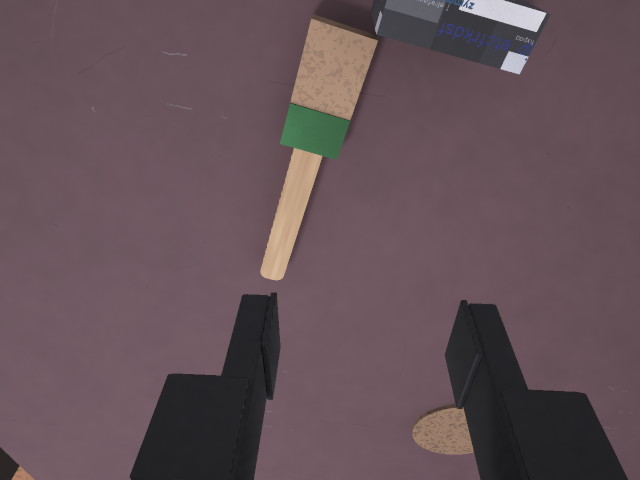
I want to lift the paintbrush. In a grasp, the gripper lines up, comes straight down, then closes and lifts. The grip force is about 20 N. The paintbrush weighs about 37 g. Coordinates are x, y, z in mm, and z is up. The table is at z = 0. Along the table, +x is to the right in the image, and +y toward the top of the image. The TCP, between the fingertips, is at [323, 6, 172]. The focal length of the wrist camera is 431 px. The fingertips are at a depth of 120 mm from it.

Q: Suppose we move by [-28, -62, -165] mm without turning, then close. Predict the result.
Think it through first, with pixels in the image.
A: Open fingertips: [272, 195] and [343, 198]
Their height above the table: 7 mm
Way in: clear.
The fingers overlap it by 5 mm from their tips.
Width at the pads: 21 mm
Once gripped, the pads press on it head-on.
Weight: about 37 g
Center of mass: [306, 155], 31 mm horizontally from the middle of where it's gripped
The pads can hold that.
Answer: It's held firmly, and lifts cleanly.

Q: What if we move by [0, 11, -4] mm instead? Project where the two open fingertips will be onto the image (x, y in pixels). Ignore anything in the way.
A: [278, 283] and [457, 290]
